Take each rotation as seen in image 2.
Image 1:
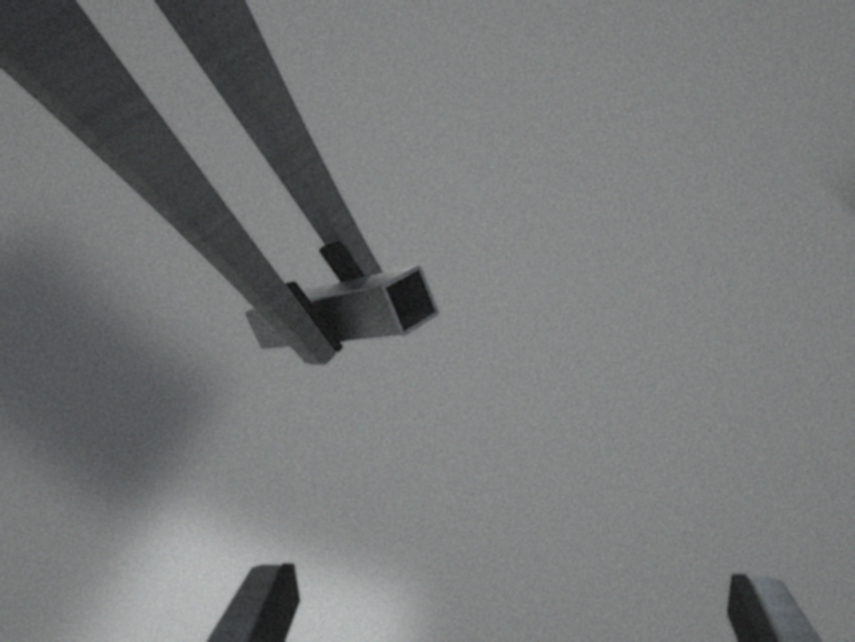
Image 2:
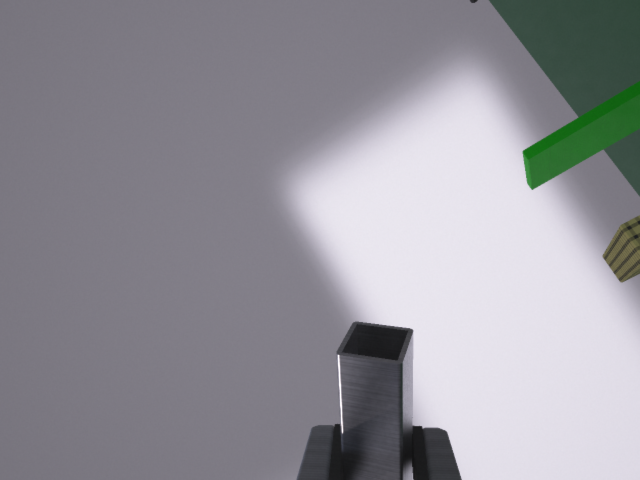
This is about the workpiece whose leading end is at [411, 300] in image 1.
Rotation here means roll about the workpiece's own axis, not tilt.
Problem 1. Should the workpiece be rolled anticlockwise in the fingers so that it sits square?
yes
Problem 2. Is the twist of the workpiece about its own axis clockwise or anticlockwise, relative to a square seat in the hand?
clockwise
